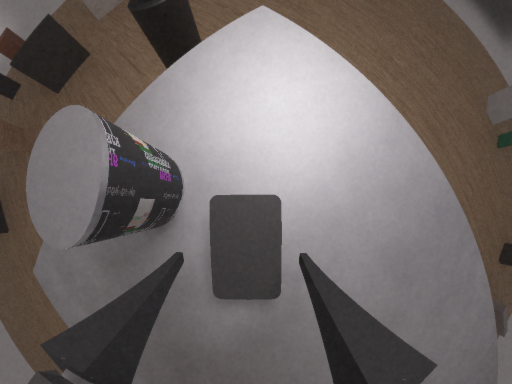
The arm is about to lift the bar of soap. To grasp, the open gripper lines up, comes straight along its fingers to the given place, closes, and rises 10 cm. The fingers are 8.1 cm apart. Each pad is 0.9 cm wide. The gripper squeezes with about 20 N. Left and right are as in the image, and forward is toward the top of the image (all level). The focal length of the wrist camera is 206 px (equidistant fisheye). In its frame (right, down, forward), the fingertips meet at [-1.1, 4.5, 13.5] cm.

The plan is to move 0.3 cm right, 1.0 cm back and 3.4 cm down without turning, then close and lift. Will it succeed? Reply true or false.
true
